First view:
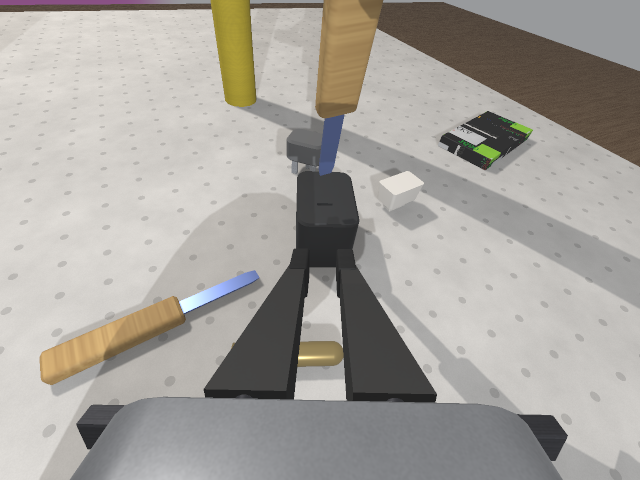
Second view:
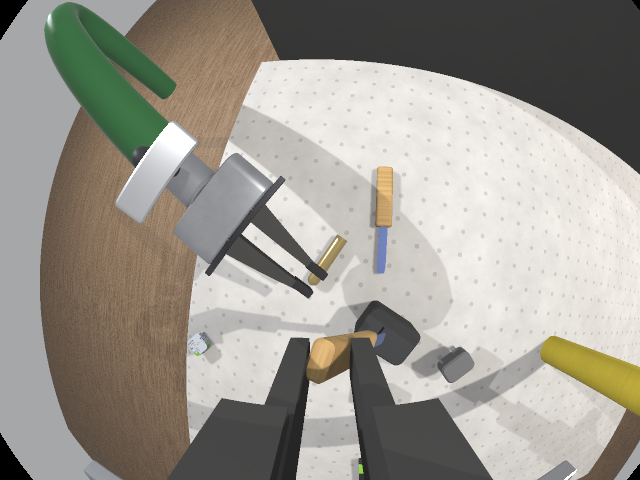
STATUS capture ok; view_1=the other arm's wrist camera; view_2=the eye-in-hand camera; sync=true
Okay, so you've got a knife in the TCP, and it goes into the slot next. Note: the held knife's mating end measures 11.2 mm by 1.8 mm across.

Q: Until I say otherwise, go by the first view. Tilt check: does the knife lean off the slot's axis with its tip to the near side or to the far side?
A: Far side
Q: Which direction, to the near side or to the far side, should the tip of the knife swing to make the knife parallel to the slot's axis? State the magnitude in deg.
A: 21° to the near side
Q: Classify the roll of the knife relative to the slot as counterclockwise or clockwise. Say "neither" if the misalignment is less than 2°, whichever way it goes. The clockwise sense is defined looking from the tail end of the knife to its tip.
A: Counterclockwise
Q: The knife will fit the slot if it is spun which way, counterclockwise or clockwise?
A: clockwise
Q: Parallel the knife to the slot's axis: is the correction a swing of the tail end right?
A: No
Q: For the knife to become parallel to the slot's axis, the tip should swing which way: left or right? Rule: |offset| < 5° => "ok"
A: ok
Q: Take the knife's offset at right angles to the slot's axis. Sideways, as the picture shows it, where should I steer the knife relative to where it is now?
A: Further right
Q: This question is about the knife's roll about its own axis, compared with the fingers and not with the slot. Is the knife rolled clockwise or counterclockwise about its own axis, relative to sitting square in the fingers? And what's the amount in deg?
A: 20° clockwise
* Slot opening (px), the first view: (324, 204)
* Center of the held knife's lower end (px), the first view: (325, 173)
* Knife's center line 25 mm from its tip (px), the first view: (328, 152)
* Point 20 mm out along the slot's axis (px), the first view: (327, 184)
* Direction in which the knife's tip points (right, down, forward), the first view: [-0.08, 0.36, 0.93]
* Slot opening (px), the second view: (380, 331)
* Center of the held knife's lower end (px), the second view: (383, 337)
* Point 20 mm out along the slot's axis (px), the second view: (381, 336)
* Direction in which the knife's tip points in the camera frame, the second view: [0.41, 0.31, 0.86]
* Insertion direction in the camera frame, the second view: [0.15, 0.11, 0.98]
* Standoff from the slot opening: 29.4 mm
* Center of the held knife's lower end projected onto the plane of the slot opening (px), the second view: (382, 329)
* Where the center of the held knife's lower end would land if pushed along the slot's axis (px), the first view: (321, 204)
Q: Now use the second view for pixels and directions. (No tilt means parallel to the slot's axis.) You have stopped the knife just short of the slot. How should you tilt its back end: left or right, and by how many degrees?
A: Right, 13°
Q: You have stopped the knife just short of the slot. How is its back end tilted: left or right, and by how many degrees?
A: Left, 13°
